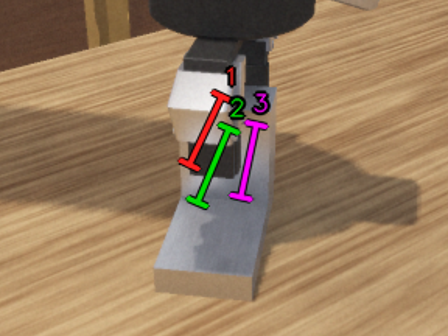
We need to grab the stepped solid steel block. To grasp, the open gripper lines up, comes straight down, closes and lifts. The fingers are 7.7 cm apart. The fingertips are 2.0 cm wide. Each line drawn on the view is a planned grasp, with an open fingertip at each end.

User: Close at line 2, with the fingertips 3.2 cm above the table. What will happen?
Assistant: It's held firmly, and lifts cleanly.
